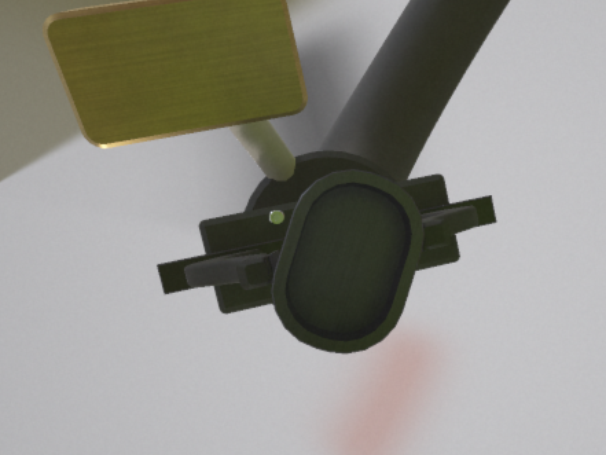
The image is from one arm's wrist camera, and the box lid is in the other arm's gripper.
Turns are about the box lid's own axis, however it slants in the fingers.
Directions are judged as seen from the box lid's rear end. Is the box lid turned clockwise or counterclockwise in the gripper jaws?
Counterclockwise

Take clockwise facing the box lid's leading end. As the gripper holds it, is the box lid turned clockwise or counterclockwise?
Clockwise

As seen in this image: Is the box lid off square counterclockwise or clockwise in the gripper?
Clockwise

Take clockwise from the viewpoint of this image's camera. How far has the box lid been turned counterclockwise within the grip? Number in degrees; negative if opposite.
-30
